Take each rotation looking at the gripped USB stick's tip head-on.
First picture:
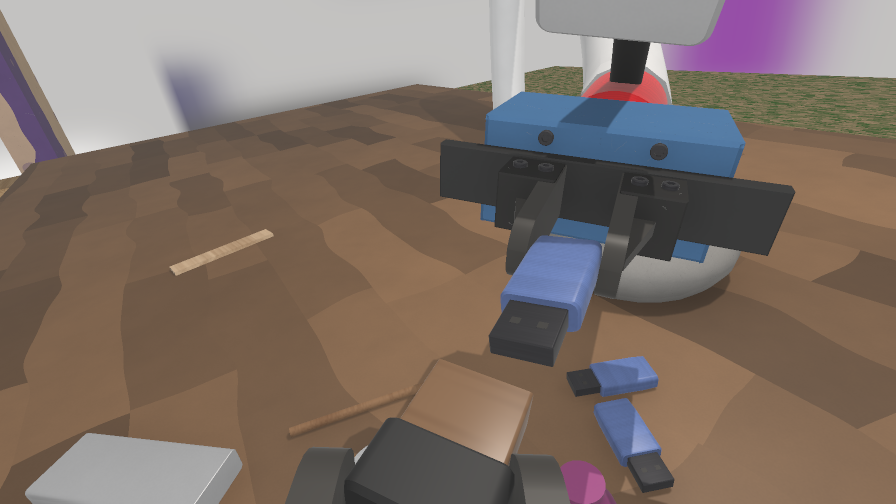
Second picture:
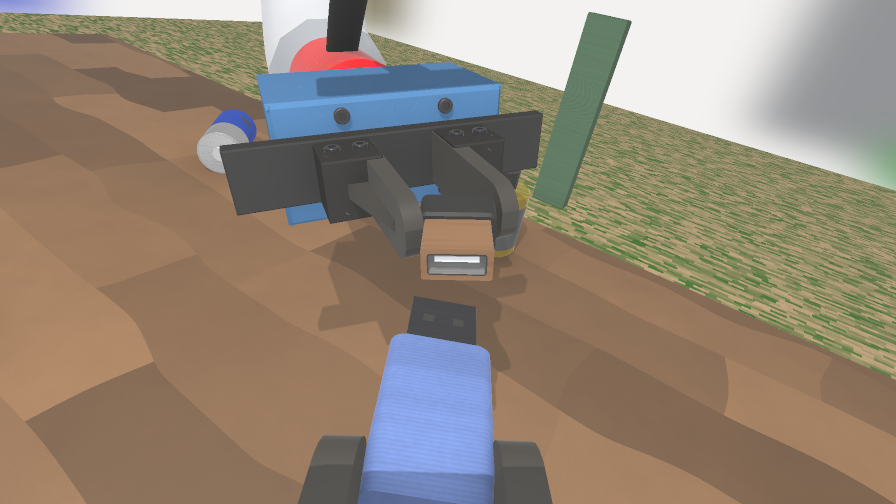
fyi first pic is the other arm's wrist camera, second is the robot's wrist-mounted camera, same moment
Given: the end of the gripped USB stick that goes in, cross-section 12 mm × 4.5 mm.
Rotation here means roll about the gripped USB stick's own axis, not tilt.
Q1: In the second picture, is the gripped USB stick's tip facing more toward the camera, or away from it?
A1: away
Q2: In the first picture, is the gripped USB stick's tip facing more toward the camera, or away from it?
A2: toward
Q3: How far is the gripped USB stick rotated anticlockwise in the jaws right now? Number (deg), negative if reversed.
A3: +7.8
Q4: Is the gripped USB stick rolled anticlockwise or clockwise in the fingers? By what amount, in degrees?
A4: anticlockwise, 7.8°
